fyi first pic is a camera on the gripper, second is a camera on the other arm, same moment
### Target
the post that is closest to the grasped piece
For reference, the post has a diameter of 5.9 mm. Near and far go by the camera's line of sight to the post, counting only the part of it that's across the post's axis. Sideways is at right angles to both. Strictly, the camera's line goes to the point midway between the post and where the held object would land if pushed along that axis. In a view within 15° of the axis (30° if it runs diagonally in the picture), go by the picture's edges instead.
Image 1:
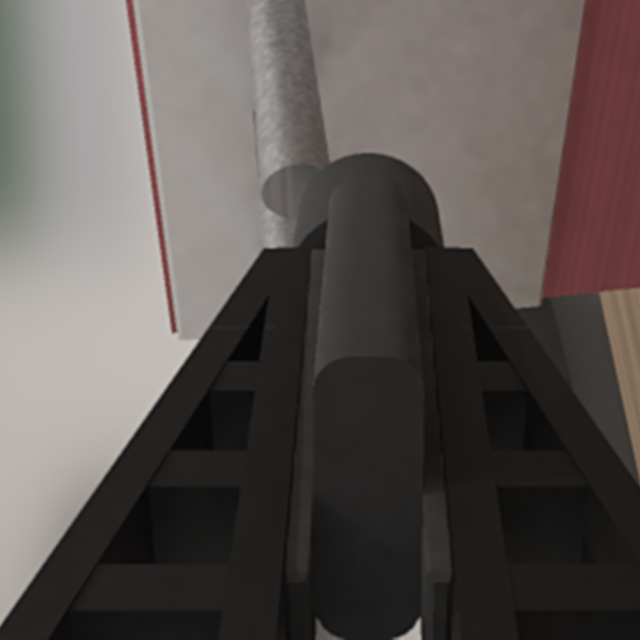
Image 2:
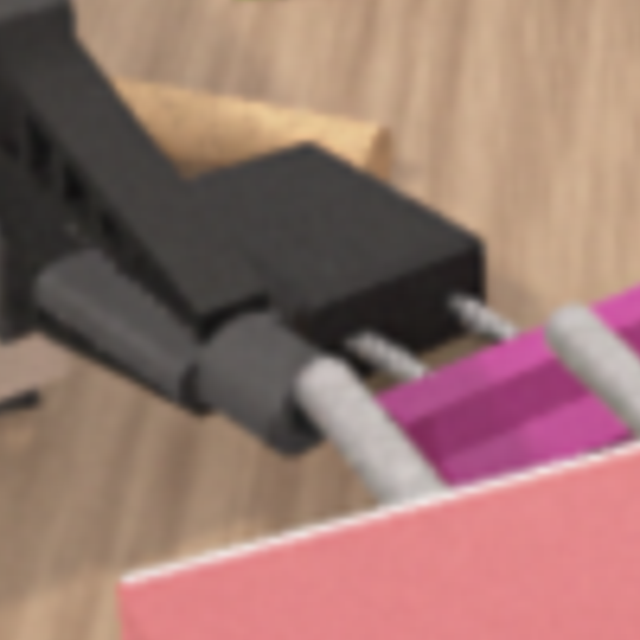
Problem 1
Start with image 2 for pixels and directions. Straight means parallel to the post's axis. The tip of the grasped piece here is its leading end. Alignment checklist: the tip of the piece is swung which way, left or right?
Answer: right
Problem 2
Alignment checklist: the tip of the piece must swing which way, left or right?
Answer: left
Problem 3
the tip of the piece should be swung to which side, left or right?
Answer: left
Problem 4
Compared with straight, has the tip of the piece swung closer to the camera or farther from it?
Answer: farther
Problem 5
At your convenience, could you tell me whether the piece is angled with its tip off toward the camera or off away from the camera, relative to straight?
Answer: Away
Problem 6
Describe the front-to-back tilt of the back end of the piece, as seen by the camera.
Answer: Leaning toward the camera
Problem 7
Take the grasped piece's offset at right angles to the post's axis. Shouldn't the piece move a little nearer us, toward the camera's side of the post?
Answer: Yes
